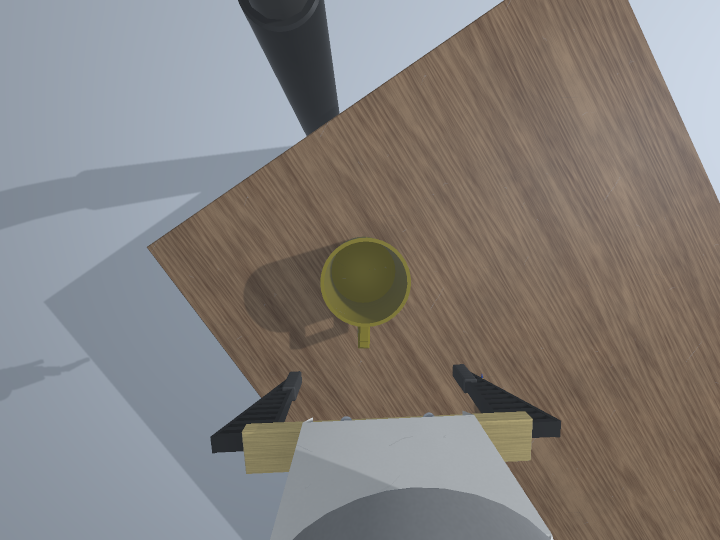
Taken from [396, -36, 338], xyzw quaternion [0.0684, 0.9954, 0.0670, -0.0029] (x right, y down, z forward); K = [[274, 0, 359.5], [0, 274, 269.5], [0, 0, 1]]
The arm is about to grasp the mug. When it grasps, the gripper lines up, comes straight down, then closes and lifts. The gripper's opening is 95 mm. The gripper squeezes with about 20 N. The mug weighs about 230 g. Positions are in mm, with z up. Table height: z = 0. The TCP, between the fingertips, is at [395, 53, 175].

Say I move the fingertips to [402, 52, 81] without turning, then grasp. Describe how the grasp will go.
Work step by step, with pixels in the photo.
Open fingertips: [313, 326] and [411, 322]
Their height above the table: 81 mm
Way in: clear.
The fingers overlap it by 2 mm from their tips.
They meet a corner or a slope.
That's too steep for friction to hold.
Answer: It slips out as the fingers close.

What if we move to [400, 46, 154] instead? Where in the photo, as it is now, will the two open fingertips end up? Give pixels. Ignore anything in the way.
[298, 352] and [433, 346]

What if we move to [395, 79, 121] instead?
[319, 372] and [432, 367]

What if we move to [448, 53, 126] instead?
[248, 354] and [366, 349]

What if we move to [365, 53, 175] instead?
[349, 370] and [499, 364]
